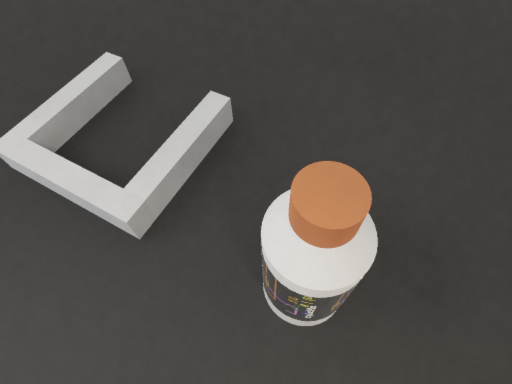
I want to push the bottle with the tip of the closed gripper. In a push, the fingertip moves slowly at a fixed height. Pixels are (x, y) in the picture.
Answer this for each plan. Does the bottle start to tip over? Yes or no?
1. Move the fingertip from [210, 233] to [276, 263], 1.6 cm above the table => No
